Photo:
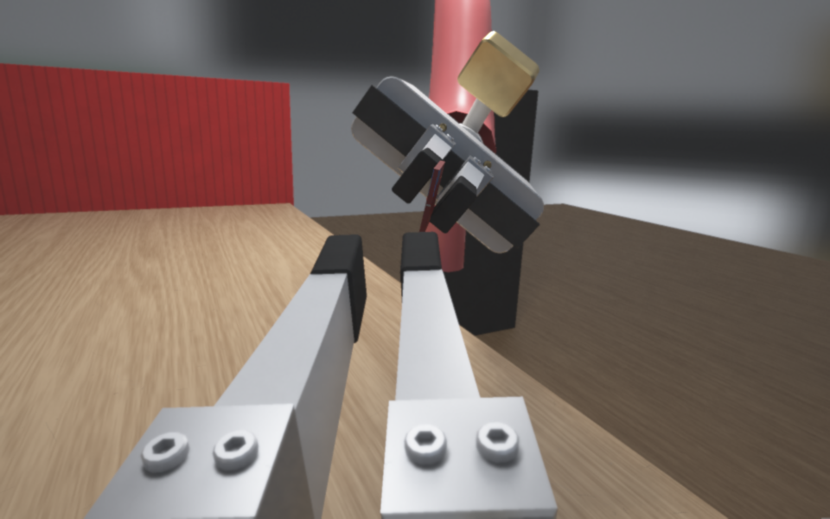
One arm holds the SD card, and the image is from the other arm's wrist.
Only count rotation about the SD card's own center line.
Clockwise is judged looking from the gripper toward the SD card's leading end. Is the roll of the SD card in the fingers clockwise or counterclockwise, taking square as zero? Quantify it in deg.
25.6 degrees clockwise
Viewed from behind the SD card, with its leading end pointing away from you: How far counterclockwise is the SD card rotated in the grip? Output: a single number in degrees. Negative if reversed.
-25.6
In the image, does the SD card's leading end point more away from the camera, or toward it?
toward
